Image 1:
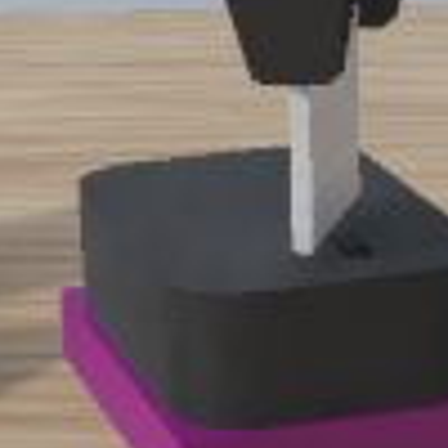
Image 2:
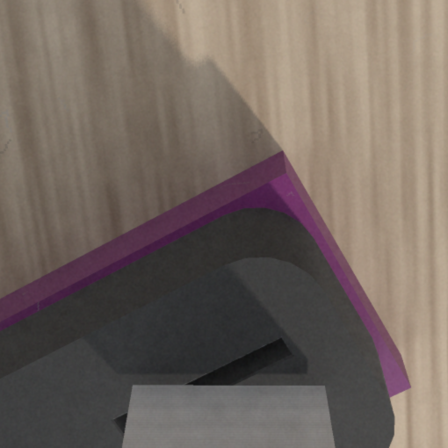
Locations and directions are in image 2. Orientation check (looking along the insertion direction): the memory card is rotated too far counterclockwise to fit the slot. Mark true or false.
False

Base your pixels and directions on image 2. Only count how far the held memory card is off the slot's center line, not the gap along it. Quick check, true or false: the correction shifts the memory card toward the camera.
False

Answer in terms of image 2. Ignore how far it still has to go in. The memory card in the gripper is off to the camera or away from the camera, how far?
To the camera, 1 mm.

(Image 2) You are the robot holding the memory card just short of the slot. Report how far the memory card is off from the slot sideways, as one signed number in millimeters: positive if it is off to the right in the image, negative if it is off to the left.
+3 mm
